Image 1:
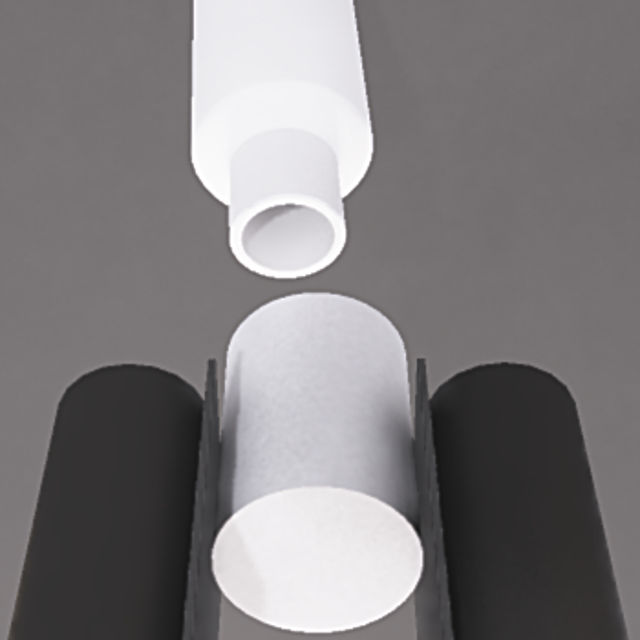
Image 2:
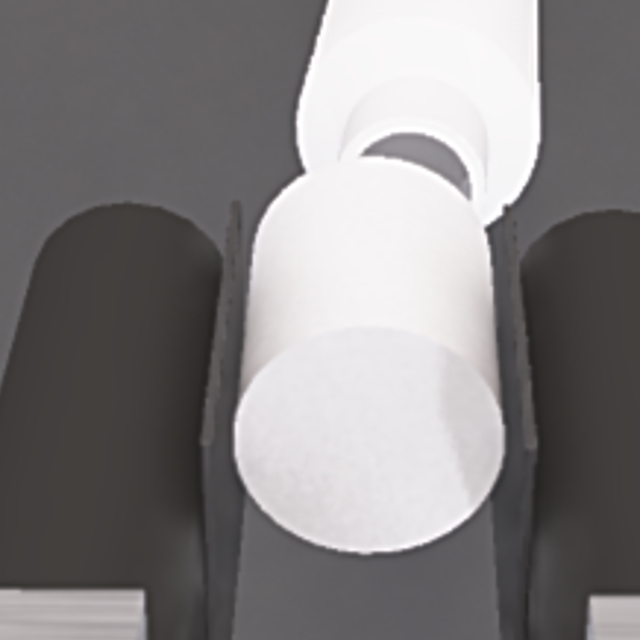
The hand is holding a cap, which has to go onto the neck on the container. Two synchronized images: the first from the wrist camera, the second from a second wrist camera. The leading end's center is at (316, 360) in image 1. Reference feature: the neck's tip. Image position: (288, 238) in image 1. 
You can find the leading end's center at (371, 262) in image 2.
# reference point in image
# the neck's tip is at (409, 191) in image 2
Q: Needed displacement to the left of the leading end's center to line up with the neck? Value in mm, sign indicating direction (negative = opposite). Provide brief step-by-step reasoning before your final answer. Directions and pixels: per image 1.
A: Leading end at (316, 360), neck at (288, 238)
Gap along the axis ≈ 16.4 mm
Pushed straight on, it lands at (307, 240)
Its miss has a component of 18.8 px to the right
Scale that way ≈ 9.33 px/mm
Offset = 18.8 / 9.33 = 2.0 mm
=> 2.0

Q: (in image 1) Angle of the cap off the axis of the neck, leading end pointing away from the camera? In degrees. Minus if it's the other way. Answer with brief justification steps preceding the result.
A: If it were straight, the cap would be seen about 49° from end-on
It's seen about 43° from end-on
Its back end leans 49 - 43 = 6° nearer to the camera, so its leading end points further from the camera
=> 6

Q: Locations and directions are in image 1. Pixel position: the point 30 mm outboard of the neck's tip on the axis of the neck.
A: (303, 475)

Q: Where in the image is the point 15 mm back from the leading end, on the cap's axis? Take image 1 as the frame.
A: (317, 479)

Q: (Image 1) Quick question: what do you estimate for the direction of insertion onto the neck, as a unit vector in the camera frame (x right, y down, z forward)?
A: [-0.06, -0.57, 0.82]

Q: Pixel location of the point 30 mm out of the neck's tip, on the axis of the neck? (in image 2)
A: (388, 347)

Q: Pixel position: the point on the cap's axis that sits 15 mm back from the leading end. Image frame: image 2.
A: (370, 370)

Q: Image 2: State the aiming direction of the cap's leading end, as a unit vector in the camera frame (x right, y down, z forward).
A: [-0.01, -0.50, 0.87]

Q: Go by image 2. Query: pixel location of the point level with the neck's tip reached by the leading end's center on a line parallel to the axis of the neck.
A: (384, 183)

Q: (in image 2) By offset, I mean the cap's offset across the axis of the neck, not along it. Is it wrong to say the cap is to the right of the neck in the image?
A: Yes
